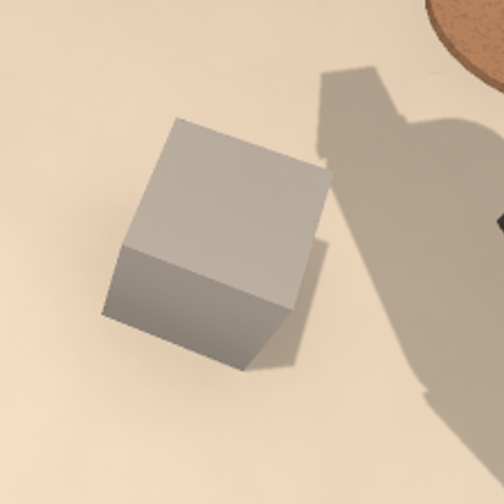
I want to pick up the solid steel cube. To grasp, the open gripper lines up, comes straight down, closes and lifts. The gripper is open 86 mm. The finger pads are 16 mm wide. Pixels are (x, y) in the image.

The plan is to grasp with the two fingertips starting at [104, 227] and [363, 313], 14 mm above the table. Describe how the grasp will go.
It's held firmly, and lifts cleanly.
